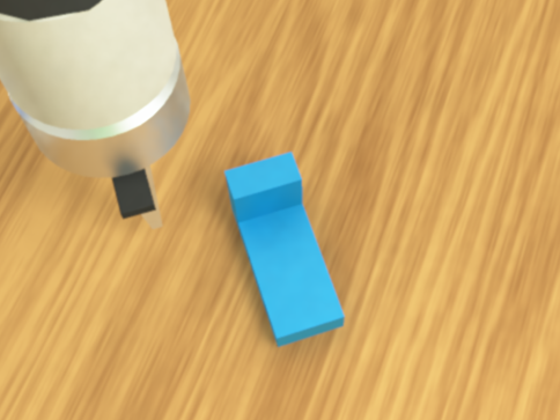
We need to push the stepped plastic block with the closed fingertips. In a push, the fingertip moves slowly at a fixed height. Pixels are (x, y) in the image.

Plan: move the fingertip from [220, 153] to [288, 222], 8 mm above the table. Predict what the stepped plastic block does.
It slides, and turns clockwise by about 5° (seen from above).
